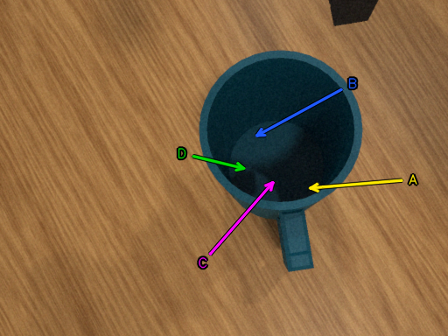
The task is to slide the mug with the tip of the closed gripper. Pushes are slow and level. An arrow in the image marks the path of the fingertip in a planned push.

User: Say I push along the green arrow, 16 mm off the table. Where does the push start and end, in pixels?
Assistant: From (193, 156) to (243, 168)

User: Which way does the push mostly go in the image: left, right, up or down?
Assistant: right

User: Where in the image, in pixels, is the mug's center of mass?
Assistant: (279, 165)

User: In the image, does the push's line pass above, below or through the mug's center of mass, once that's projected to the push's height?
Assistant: Through it

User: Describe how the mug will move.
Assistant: It slides along with almost no turn.
